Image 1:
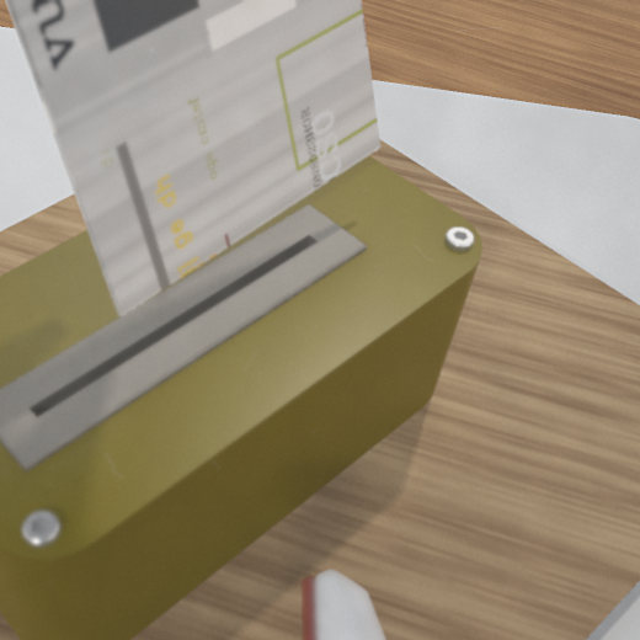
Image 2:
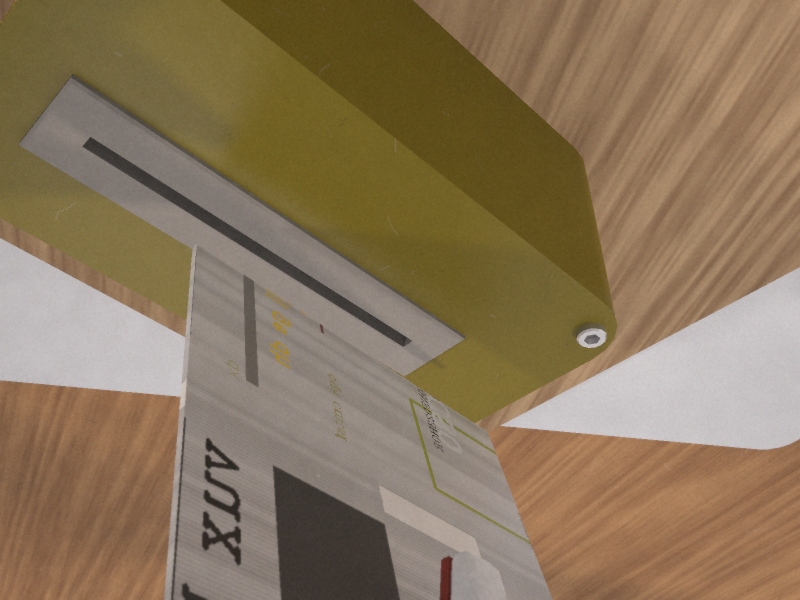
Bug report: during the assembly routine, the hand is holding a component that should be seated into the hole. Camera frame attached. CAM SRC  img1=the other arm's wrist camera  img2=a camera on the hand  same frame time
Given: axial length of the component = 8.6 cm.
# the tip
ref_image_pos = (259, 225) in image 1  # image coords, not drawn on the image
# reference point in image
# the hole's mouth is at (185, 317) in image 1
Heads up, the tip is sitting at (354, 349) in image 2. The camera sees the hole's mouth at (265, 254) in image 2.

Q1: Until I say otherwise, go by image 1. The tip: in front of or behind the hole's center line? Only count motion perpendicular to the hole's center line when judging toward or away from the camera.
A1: behind
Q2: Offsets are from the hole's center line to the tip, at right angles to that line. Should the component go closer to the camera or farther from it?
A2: Closer
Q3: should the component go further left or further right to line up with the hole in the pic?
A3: further left
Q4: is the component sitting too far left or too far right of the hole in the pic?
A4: too far right
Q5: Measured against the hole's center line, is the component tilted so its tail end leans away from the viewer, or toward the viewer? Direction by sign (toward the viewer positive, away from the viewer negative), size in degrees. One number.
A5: -12
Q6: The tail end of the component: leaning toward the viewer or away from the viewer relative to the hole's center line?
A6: away
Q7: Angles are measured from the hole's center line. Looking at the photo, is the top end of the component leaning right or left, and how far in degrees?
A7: Left, 15°
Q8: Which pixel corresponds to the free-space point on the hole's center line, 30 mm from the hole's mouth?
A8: (185, 160)
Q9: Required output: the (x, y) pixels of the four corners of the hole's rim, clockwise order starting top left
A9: (30, 407), (307, 235), (316, 242), (39, 416)
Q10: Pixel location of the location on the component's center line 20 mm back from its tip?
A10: (231, 104)
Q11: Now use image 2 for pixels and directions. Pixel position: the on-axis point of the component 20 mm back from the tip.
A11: (375, 442)
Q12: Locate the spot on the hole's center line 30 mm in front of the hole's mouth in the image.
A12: (233, 436)
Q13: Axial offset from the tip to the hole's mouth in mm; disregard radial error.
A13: 8.6 mm
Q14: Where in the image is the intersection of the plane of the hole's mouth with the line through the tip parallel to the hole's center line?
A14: (358, 304)
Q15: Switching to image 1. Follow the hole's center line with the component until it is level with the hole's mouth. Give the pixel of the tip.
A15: (256, 265)
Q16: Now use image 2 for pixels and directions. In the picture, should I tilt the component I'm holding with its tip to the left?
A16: No
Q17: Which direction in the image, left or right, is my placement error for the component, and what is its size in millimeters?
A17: Right, 13.9 mm
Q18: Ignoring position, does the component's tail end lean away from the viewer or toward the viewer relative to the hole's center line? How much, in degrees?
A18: 17° toward
